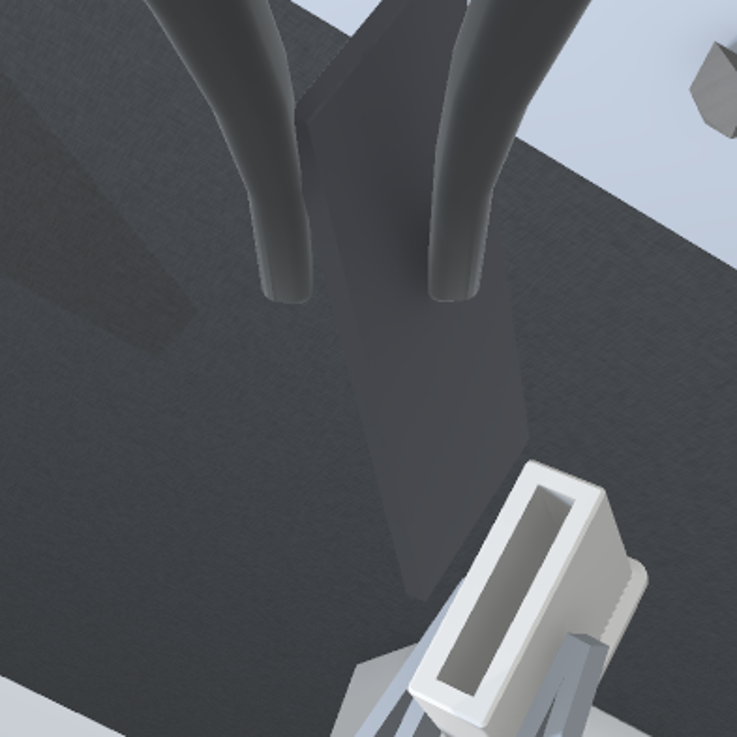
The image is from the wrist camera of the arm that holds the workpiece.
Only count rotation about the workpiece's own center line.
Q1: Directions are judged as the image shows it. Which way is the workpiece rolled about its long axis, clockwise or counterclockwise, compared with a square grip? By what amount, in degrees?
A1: 31° clockwise
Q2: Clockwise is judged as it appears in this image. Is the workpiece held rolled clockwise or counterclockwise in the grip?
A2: clockwise
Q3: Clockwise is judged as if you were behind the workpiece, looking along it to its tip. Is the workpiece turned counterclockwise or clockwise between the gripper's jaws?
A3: clockwise
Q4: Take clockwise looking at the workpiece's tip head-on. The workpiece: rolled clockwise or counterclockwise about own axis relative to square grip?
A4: counterclockwise
